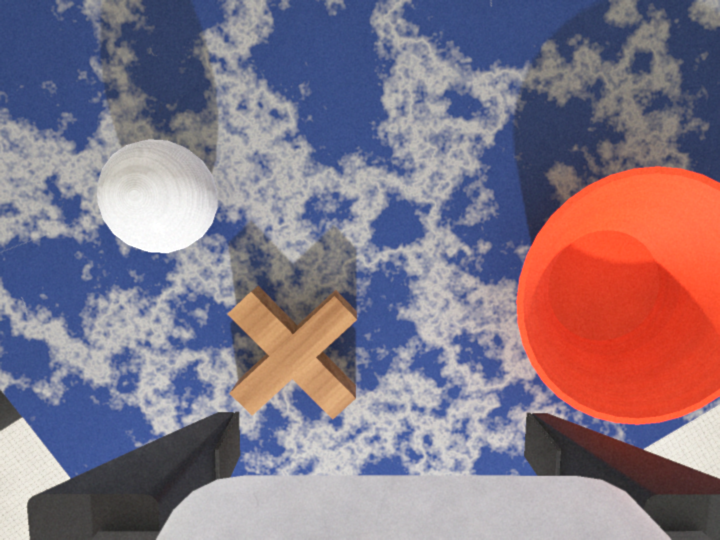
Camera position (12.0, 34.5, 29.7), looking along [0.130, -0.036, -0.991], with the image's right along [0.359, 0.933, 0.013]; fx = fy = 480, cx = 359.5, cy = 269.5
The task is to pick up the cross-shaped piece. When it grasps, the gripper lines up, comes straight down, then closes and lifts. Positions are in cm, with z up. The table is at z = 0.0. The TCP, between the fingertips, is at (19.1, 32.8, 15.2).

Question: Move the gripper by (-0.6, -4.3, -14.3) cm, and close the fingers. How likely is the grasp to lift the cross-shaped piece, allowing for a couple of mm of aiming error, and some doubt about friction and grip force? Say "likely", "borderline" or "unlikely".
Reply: likely

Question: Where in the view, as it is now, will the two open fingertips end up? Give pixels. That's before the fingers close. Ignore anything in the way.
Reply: (226, 339) and (373, 340)

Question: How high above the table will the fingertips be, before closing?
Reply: 0.9 cm
